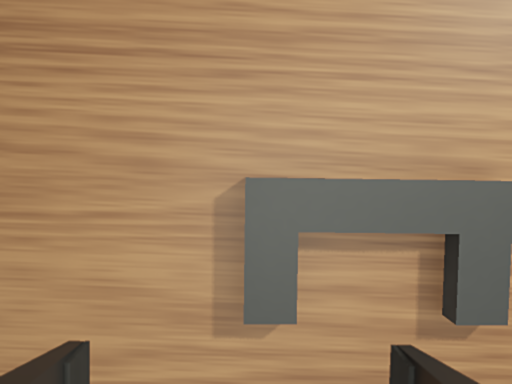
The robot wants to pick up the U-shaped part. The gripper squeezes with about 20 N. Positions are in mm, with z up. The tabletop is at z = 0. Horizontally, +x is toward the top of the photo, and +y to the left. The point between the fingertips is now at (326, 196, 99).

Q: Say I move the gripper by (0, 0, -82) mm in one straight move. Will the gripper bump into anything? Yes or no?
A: No

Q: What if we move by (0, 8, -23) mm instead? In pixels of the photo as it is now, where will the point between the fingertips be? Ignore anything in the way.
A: (219, 336)

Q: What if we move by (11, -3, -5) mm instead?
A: (249, 324)
